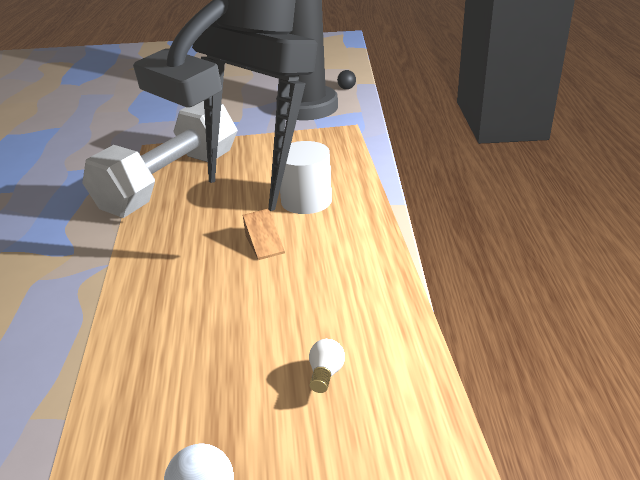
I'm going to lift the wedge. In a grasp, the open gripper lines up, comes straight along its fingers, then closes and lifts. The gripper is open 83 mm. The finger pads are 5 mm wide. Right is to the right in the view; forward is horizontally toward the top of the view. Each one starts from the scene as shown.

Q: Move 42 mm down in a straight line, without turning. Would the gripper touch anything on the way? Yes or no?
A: No

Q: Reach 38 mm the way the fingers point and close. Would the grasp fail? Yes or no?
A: Yes

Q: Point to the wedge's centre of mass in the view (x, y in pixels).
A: (262, 233)

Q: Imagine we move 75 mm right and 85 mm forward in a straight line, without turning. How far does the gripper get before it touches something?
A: All the way

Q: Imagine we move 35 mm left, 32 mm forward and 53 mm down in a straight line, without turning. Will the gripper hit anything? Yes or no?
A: Yes

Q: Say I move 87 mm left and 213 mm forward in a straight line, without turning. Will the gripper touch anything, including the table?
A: Yes.
